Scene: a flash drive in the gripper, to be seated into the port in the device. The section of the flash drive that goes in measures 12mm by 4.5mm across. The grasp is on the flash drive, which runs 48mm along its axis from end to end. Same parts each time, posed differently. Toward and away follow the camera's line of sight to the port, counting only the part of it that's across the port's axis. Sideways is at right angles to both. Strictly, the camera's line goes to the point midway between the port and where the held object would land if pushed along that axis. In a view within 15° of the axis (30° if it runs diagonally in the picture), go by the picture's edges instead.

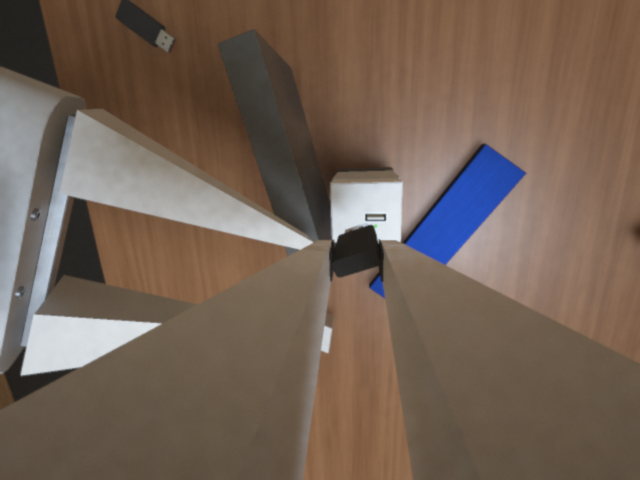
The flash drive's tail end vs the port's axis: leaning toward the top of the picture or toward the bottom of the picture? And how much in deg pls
0 degrees
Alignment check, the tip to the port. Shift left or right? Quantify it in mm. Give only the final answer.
10.2 mm right
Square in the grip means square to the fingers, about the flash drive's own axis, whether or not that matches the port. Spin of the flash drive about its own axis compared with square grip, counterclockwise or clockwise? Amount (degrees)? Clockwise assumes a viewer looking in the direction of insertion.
19 degrees counterclockwise
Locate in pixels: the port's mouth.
[375, 217]

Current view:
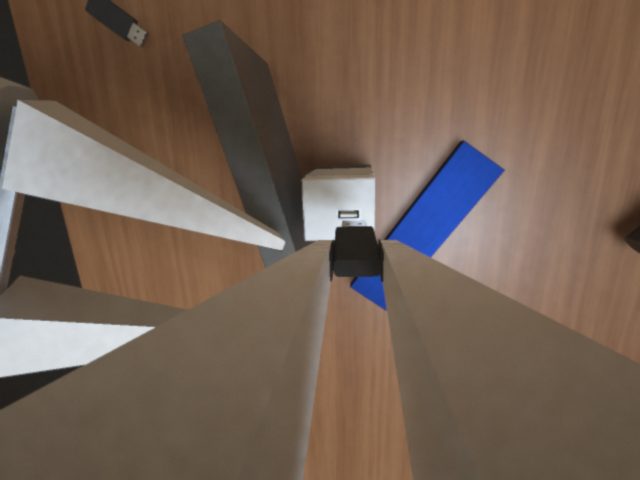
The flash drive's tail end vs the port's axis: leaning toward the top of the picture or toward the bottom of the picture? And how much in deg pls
6 degrees down
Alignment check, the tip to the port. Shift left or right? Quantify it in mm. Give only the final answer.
3.1 mm left
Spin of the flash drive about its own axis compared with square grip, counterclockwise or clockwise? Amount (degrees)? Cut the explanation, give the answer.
0 degrees
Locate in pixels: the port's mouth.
[348, 214]

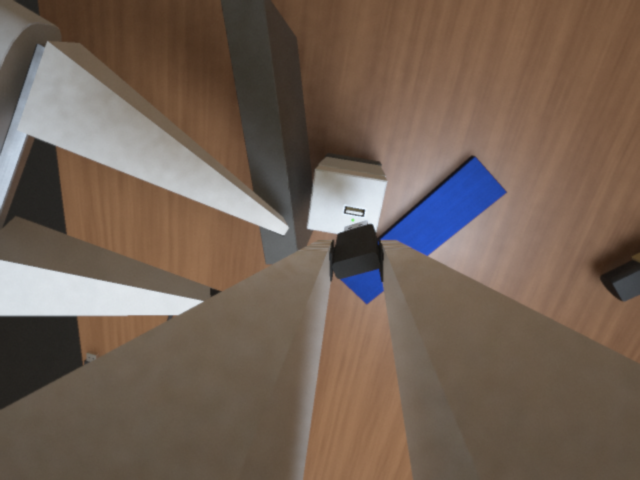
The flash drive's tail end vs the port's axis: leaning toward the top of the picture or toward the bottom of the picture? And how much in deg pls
0 degrees
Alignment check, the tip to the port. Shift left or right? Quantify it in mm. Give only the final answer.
1.5 mm left
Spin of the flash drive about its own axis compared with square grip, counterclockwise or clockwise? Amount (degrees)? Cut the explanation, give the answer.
17 degrees counterclockwise
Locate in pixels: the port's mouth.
[354, 211]

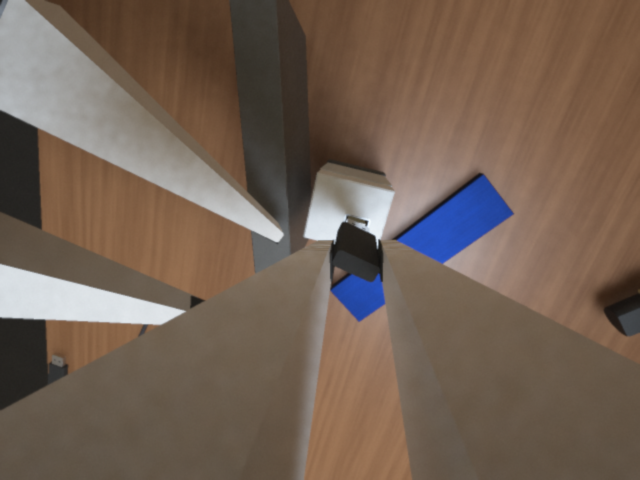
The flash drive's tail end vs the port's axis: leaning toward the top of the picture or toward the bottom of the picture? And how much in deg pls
3 degrees down
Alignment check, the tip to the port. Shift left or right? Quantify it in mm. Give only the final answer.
0.0 mm
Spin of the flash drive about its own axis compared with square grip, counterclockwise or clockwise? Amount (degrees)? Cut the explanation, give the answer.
26 degrees clockwise
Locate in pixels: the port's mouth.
[356, 222]

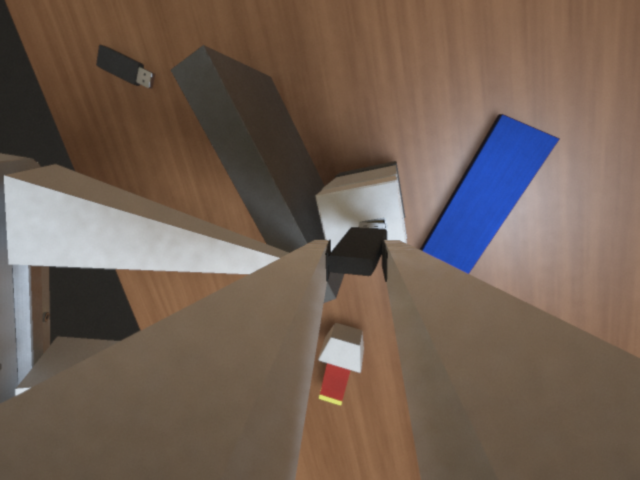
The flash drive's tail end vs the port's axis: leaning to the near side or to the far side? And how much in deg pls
3 degrees to the far side
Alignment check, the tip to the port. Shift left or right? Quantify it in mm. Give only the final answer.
0.0 mm
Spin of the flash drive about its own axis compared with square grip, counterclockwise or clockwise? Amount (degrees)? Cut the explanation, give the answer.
0 degrees
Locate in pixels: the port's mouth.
[373, 225]

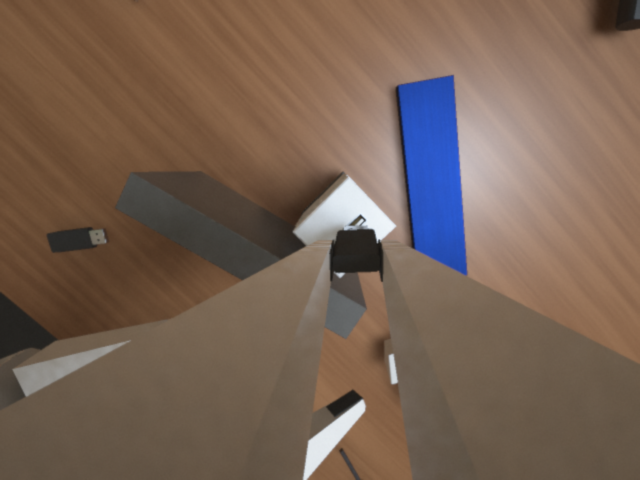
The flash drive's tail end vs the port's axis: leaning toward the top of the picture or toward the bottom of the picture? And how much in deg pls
4 degrees down
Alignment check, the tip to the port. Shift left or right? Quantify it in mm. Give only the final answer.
0.1 mm left
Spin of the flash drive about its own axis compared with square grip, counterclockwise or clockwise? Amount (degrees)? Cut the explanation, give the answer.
2 degrees counterclockwise
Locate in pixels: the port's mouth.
[355, 225]

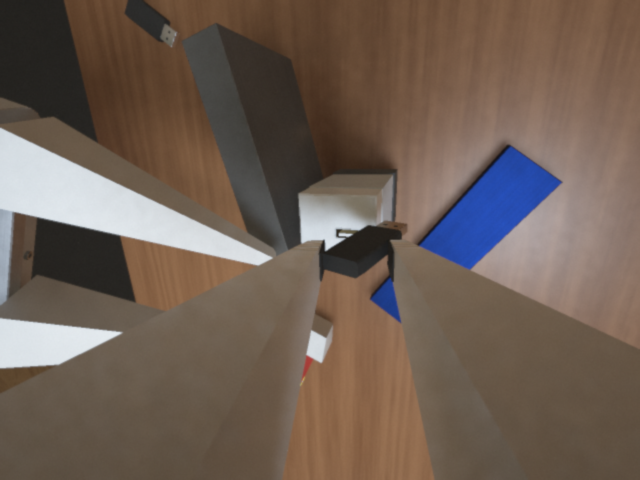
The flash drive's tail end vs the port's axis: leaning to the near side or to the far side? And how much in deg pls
13 degrees to the far side
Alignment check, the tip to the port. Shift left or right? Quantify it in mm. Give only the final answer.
19.1 mm left
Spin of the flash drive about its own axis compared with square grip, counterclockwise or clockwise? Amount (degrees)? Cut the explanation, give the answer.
2 degrees counterclockwise
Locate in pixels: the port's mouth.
[347, 233]

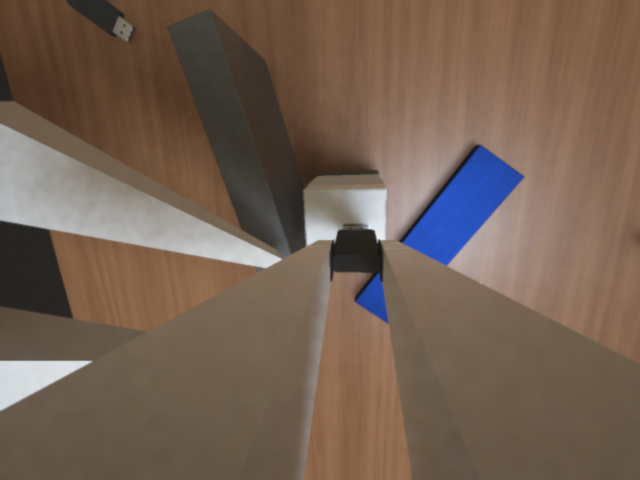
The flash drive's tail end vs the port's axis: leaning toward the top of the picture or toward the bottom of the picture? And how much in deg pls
0 degrees
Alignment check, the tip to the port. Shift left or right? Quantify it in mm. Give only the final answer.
0.0 mm
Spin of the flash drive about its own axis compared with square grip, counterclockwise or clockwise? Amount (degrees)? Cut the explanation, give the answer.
0 degrees
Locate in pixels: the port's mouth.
[356, 229]
